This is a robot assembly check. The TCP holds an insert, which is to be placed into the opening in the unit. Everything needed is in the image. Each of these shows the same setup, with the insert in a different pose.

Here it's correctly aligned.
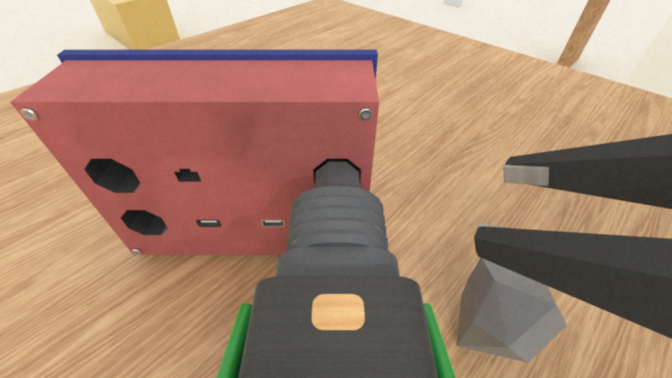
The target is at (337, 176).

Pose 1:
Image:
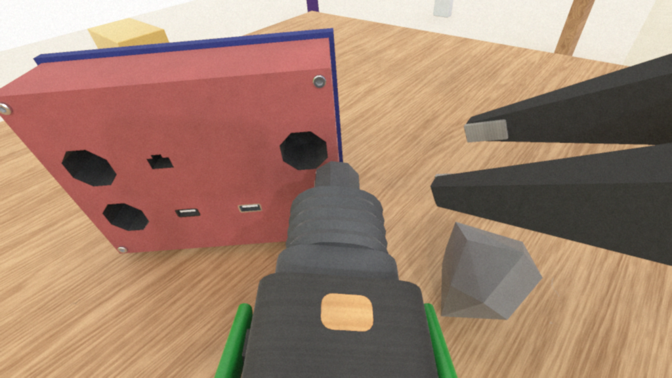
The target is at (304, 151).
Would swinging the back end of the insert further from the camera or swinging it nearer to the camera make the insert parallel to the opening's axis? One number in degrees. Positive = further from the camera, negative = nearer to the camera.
-3

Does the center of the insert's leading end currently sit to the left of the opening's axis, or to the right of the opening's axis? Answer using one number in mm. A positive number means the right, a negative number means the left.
17.2

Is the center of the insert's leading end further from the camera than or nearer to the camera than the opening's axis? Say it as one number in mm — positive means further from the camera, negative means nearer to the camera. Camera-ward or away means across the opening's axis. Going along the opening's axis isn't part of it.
7.0

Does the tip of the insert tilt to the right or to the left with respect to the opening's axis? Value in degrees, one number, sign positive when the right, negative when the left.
2
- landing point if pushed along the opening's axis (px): (335, 162)

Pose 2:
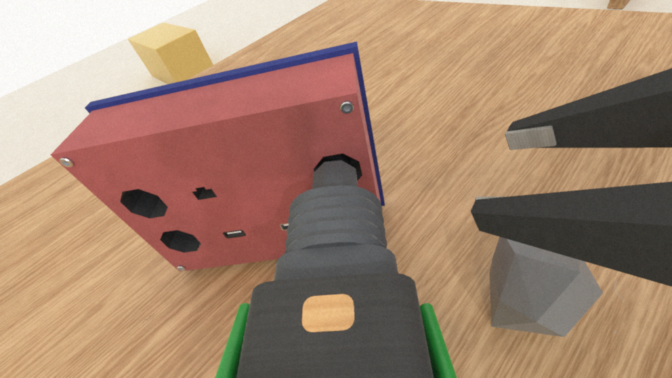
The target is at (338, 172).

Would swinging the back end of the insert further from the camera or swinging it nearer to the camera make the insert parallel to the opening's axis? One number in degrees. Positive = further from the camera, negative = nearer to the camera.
0

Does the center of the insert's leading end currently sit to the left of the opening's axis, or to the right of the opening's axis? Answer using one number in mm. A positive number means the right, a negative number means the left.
-1.4

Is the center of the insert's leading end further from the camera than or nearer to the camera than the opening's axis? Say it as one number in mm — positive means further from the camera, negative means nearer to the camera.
-1.7

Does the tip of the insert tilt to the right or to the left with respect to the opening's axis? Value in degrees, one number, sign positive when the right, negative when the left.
0
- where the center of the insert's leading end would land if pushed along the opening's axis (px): (335, 170)

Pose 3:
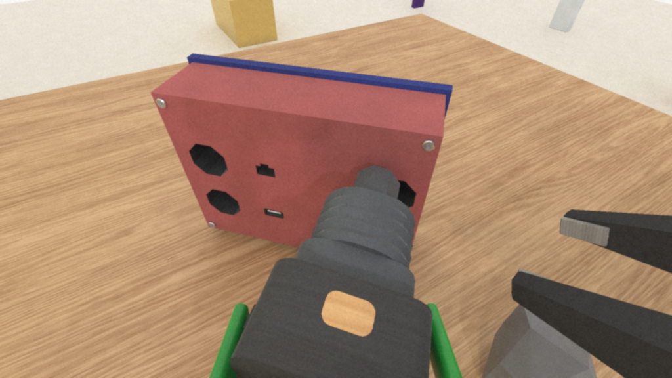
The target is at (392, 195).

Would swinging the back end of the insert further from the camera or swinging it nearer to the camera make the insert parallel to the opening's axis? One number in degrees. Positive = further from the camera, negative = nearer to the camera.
0

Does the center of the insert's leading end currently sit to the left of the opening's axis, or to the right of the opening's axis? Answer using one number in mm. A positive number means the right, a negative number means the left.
-9.8

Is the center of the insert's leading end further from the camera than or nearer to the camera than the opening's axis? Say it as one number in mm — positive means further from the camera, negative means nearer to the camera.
-15.5

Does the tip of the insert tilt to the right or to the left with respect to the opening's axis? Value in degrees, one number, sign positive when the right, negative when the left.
0
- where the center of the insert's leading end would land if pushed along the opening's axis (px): (380, 171)

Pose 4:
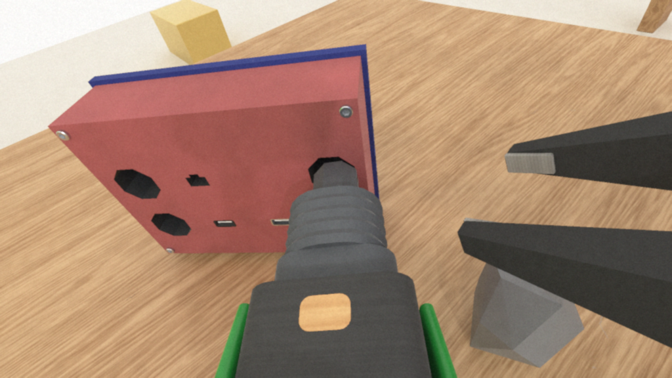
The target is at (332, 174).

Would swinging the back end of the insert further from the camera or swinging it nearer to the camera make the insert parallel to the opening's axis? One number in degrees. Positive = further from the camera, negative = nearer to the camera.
2

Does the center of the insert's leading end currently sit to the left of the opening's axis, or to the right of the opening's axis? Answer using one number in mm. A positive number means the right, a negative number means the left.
2.2

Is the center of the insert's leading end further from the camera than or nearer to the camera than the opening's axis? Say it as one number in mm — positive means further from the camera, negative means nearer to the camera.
-0.8

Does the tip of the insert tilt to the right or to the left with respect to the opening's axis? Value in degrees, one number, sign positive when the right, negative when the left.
-5
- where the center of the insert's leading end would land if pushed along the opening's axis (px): (336, 174)

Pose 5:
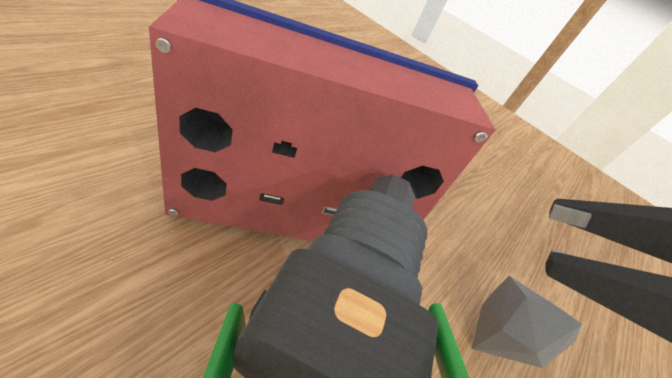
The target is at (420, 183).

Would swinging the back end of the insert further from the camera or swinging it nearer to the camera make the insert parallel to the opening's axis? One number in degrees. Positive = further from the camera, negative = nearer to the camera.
11

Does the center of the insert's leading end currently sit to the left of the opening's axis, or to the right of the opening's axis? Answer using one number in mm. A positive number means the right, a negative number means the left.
-15.4

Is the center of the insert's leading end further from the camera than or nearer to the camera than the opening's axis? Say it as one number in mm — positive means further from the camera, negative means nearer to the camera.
-12.0

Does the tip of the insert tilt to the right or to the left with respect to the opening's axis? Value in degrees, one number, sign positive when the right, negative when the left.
18
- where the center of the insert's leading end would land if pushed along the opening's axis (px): (389, 174)

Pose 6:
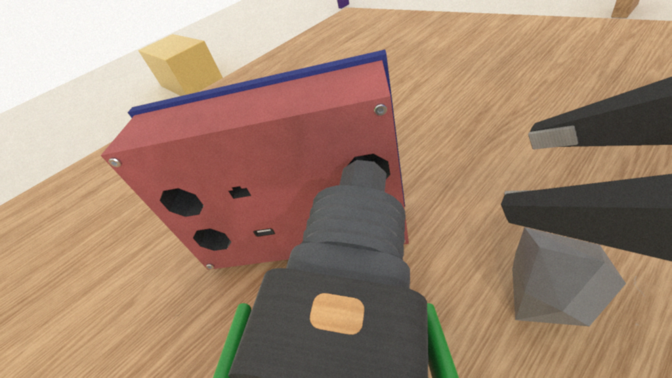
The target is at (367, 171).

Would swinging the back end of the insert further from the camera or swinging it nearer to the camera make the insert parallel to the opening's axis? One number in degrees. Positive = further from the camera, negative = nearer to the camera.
-1

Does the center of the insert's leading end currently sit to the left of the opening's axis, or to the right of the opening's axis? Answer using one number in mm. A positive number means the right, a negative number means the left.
-1.9

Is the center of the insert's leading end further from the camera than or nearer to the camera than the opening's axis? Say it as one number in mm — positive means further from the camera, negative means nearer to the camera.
-9.5

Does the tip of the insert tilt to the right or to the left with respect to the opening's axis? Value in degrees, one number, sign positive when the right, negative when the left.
10
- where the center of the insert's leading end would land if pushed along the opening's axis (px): (362, 159)

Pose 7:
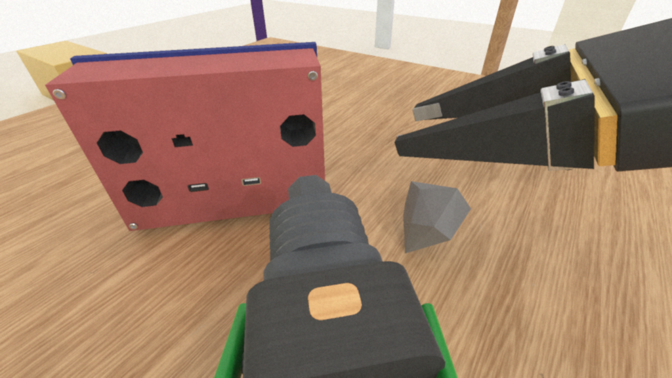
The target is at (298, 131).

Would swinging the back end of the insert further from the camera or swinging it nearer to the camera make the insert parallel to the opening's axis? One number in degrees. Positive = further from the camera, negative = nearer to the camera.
0

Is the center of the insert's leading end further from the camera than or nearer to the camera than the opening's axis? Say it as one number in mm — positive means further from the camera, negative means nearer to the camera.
-0.3

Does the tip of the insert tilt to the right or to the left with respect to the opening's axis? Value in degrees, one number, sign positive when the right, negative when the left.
0
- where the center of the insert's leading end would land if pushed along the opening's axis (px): (298, 130)
